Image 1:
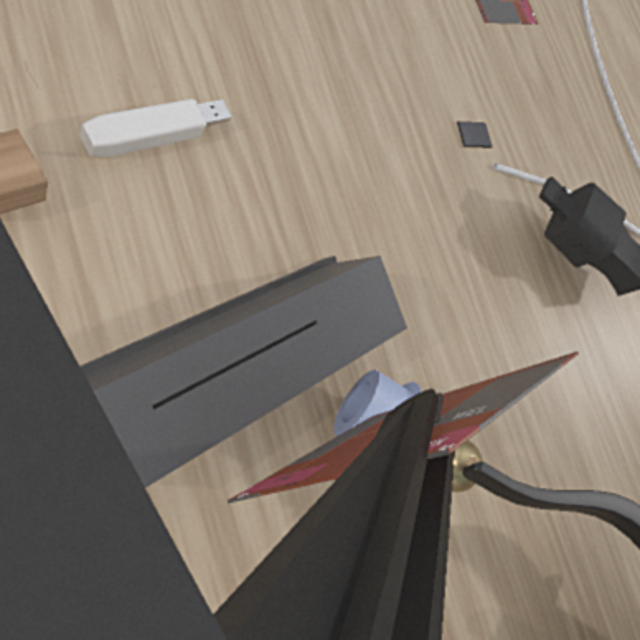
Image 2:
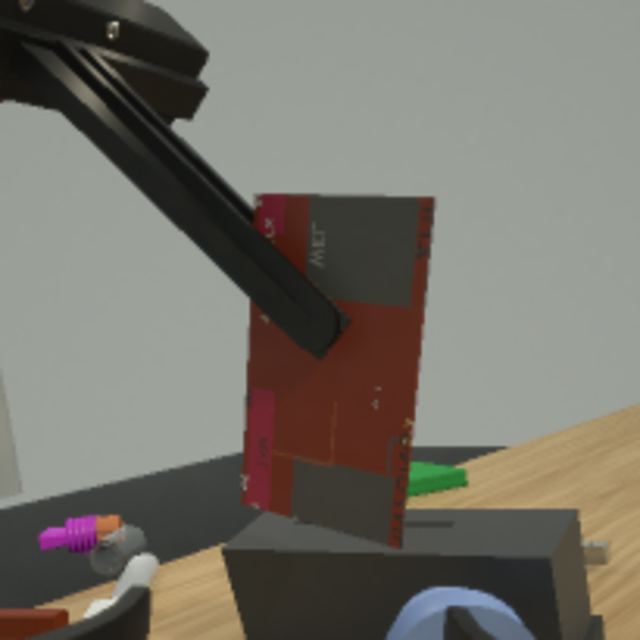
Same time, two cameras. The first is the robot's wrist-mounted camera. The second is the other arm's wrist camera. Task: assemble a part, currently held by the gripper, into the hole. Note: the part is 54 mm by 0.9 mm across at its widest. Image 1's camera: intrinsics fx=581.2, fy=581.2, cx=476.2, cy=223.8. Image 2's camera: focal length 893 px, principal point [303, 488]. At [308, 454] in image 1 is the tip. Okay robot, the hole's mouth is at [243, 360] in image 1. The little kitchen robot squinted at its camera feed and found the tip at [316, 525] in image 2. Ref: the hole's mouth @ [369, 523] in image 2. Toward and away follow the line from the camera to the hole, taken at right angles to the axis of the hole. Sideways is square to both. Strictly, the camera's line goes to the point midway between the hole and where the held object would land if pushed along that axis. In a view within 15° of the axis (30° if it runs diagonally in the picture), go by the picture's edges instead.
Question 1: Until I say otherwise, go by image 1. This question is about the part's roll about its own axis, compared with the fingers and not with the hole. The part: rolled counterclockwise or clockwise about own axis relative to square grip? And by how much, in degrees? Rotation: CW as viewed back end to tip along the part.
clockwise, 8°

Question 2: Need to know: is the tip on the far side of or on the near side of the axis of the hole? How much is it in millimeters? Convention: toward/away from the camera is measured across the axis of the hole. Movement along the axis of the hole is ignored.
far side, 23.1 mm

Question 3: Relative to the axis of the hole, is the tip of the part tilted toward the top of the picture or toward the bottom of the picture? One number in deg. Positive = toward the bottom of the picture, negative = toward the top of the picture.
17

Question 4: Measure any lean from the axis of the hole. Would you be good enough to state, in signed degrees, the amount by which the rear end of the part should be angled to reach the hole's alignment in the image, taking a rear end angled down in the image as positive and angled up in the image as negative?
+17°

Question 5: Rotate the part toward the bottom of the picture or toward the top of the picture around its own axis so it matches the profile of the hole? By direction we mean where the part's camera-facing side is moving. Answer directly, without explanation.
down

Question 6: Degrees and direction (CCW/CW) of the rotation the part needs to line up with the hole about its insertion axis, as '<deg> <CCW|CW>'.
8 CCW

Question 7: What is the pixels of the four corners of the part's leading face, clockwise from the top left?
[231, 497], [368, 417], [369, 420], [232, 501]

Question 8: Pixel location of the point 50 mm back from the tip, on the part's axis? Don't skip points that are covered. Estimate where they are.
[416, 423]

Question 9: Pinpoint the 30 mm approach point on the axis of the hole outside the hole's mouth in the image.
[285, 364]

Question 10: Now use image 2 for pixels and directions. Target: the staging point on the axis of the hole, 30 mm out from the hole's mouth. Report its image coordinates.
[349, 432]

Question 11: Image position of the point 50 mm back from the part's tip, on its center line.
[329, 341]

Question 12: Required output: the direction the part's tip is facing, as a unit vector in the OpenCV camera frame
[-0.06, 0.96, 0.26]

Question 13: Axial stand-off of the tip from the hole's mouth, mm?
15.0 mm

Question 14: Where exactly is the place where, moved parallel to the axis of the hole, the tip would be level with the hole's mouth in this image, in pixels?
[328, 573]

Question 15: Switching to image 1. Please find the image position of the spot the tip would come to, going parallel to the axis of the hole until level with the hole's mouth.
[286, 447]

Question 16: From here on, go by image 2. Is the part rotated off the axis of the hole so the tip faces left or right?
left
